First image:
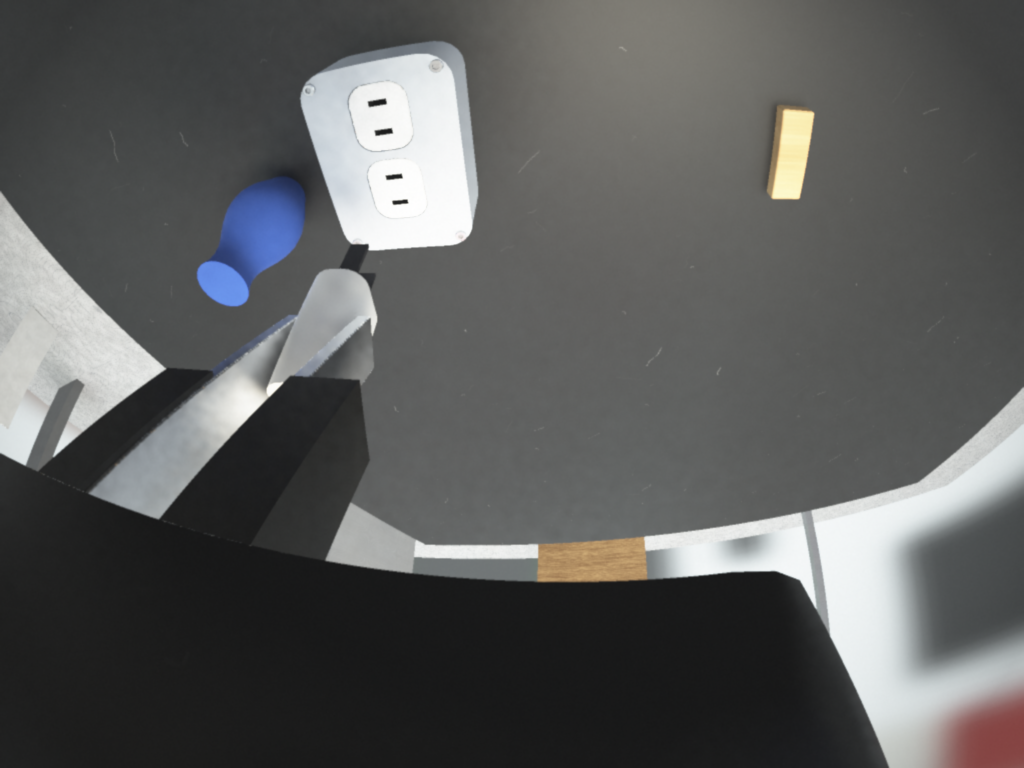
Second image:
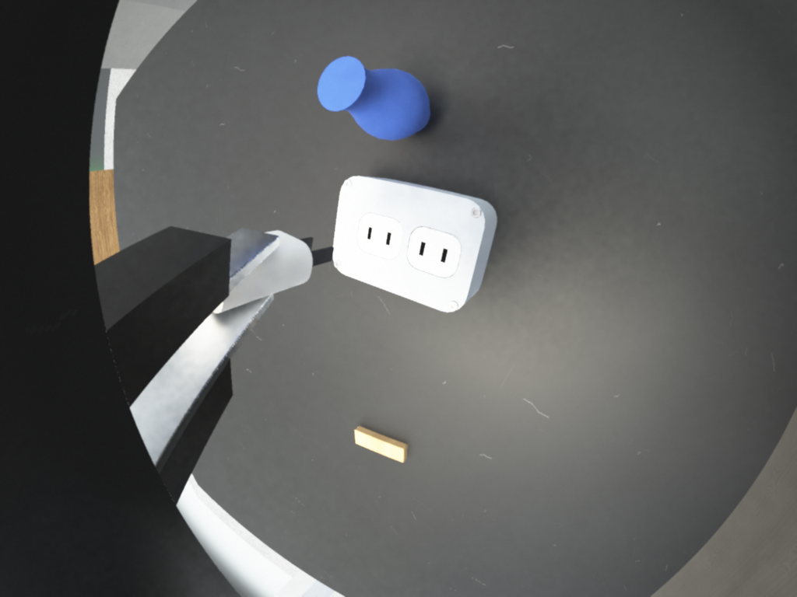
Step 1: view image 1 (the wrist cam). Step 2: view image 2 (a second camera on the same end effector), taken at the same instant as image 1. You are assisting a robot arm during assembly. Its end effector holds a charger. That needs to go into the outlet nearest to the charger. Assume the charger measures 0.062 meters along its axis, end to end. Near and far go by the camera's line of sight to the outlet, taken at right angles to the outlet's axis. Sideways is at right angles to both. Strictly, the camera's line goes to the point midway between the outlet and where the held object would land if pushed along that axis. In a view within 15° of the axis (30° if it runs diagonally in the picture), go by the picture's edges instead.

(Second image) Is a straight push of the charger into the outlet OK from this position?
Not yet. Roll the charger 6 degrees counterclockwise, as seen from its tail end. Then guide it straight in.
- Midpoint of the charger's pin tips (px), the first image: x=364, y=259
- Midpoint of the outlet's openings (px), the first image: x=397, y=189
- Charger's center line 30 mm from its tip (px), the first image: x=337, y=325
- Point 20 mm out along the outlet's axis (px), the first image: x=384, y=214
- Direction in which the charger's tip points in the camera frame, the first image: [0.03, -0.82, 0.57]
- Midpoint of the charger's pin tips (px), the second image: x=321, y=248
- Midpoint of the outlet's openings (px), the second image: x=378, y=236
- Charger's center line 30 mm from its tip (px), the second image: x=269, y=261
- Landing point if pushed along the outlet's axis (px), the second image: x=379, y=236
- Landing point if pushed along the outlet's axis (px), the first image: x=397, y=189
